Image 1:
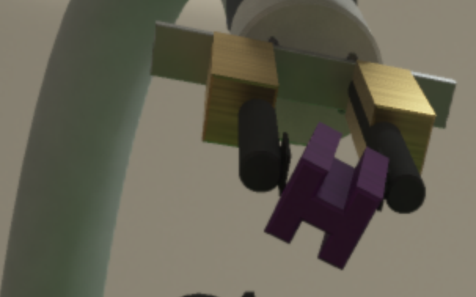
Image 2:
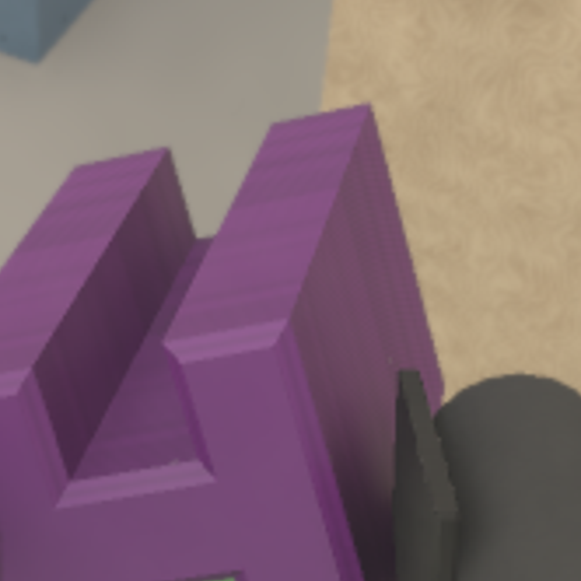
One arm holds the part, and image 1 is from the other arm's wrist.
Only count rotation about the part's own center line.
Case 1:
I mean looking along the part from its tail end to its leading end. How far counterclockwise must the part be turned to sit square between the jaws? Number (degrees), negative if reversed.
-16
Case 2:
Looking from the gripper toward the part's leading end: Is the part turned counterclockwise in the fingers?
yes
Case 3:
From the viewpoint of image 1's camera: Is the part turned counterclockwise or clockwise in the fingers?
clockwise
